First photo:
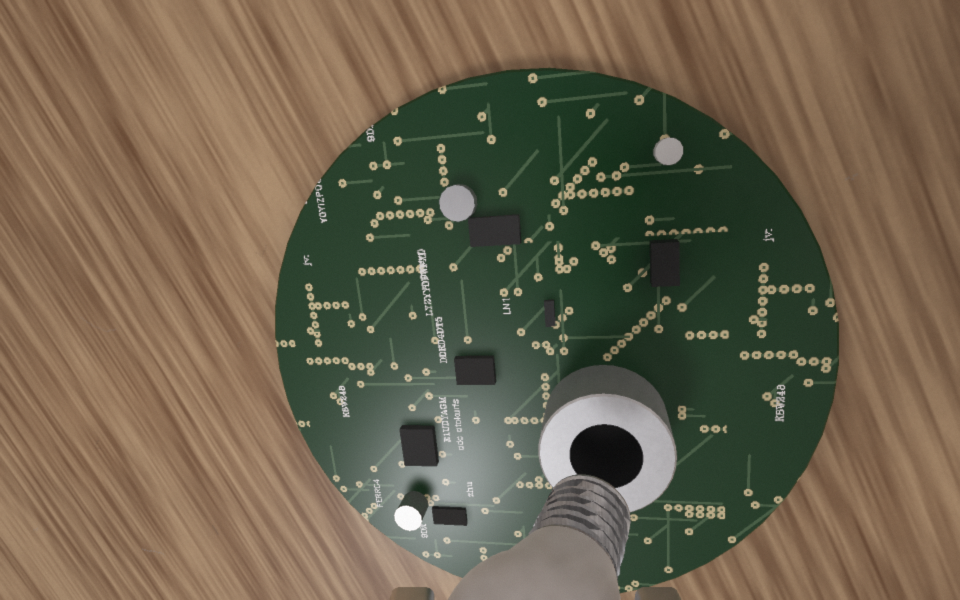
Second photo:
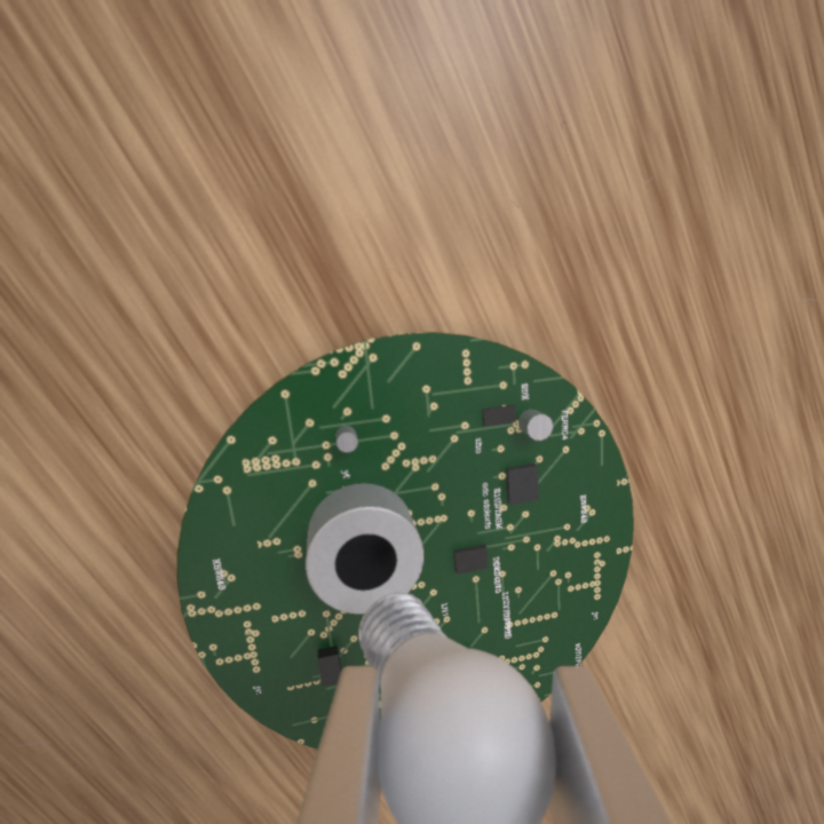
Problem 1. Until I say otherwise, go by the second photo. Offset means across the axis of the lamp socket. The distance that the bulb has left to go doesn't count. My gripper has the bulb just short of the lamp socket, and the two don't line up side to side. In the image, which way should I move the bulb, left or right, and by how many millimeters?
Left, 3 mm
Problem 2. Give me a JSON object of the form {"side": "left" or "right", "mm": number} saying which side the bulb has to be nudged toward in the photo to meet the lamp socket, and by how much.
{"side": "left", "mm": 3}
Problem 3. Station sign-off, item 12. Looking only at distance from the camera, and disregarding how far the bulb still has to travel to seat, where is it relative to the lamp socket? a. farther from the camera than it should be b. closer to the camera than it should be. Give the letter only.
a
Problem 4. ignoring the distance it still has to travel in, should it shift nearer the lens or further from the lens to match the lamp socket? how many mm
nearer the lens, 2 mm
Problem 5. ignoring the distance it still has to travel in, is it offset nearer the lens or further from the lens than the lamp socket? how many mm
further from the lens, 2 mm
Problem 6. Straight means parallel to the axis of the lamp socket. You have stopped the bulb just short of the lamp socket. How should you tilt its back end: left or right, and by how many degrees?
Left, 12°
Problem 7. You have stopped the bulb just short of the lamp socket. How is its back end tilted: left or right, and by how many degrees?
Right, 12°
